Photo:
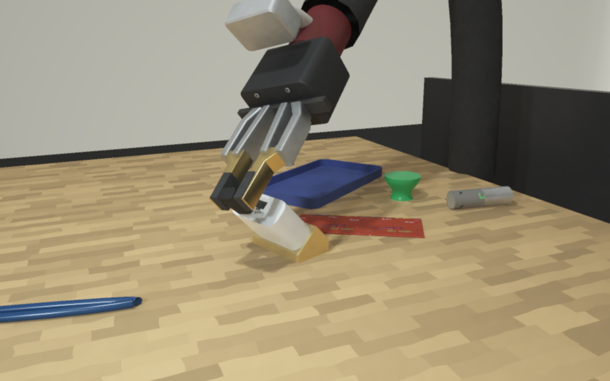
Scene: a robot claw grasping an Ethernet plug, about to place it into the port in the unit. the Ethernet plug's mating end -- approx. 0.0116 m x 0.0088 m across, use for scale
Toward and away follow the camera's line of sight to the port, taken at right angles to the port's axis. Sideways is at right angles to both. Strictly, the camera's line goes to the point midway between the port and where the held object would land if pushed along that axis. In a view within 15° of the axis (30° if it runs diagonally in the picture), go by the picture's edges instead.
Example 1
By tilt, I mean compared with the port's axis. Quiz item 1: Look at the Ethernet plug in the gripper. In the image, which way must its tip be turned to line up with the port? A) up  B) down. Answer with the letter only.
B
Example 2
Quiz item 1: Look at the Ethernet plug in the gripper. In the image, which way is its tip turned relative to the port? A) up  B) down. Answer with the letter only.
A
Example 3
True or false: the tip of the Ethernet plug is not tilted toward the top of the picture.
False
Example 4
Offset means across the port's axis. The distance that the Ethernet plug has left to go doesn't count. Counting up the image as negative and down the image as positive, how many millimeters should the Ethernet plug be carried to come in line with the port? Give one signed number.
-9 mm
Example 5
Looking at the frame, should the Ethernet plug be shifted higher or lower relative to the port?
Higher
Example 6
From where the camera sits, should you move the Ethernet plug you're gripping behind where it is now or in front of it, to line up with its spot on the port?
Behind
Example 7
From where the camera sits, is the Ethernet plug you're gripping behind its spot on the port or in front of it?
In front
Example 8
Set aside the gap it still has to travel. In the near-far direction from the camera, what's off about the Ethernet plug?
It's too near the camera.
